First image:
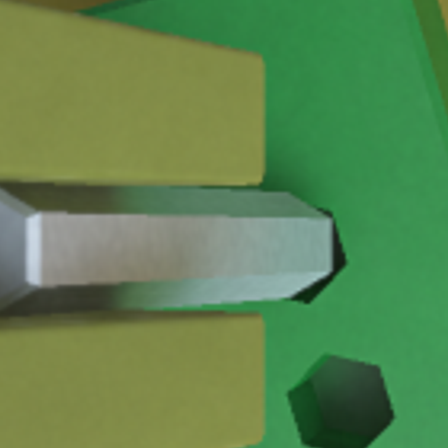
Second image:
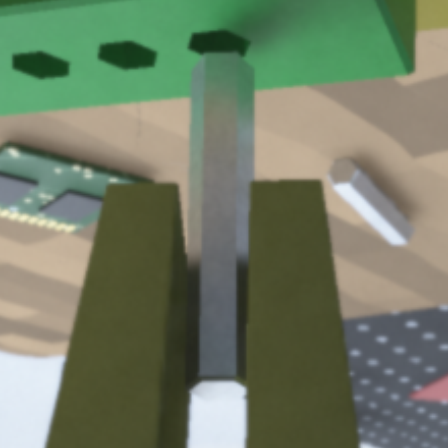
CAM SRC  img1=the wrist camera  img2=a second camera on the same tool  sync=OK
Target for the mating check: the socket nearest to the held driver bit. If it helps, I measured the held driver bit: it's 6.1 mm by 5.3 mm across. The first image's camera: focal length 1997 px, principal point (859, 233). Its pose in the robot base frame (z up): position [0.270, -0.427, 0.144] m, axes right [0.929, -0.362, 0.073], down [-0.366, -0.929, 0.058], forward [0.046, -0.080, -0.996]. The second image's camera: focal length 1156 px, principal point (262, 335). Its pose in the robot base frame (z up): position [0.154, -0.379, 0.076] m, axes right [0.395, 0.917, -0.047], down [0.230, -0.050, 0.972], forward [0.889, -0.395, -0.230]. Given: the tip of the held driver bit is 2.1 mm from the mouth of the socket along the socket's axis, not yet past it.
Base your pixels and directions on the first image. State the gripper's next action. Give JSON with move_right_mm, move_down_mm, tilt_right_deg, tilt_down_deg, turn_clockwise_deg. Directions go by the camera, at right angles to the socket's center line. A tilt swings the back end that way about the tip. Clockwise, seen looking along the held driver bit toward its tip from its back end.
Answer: {"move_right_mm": -0.3, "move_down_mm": 0.5, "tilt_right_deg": 10, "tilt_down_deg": 3, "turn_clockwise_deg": -16}
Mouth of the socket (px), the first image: (292, 251)
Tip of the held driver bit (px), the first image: (290, 245)
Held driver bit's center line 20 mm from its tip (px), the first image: (126, 247)
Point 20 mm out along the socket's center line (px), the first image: (207, 278)
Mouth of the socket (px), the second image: (218, 45)
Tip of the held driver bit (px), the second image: (222, 66)
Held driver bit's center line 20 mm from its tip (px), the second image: (221, 251)
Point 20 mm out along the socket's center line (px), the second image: (206, 244)
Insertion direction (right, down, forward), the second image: [0.05, -0.97, 0.23]
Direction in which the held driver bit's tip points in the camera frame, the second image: [-0.01, -0.91, 0.40]
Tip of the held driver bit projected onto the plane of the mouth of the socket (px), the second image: (224, 46)
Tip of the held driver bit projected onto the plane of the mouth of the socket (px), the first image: (297, 242)
